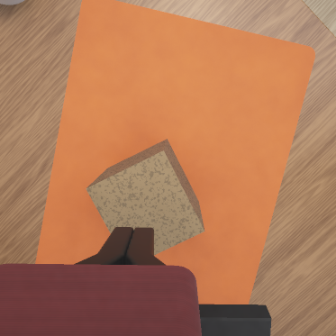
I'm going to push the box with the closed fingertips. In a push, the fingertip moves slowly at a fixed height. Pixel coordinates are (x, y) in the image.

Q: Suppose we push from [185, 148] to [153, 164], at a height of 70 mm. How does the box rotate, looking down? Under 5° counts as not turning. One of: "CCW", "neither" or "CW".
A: CCW
